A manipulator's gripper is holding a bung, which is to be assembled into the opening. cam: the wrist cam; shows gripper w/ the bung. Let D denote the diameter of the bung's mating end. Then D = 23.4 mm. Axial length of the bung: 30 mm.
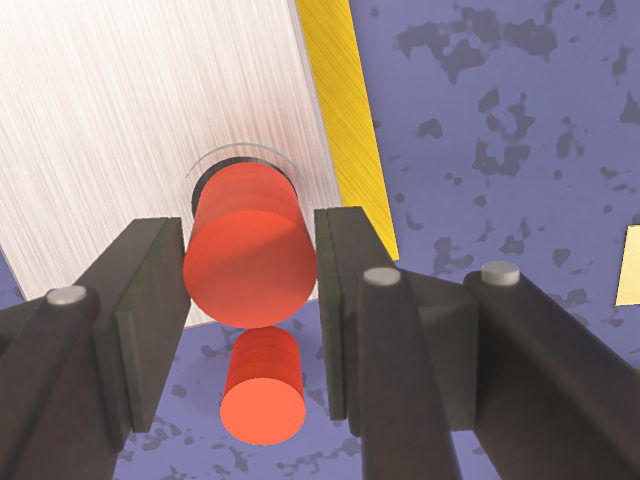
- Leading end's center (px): [248, 208]
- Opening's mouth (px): [245, 207]
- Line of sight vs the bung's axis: 23°
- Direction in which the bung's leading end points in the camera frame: [-0.11, -0.43, 0.90]
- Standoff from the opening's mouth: 2.4 mm
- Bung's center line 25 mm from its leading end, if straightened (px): [242, 260]
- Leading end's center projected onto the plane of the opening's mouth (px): [249, 204]
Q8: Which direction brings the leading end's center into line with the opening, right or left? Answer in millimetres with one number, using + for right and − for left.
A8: -0.8
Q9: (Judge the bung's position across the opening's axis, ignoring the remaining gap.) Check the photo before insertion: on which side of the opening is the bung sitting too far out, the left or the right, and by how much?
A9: The right, 0.8 mm
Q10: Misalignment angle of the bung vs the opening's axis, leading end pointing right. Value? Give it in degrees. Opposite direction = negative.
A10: -4
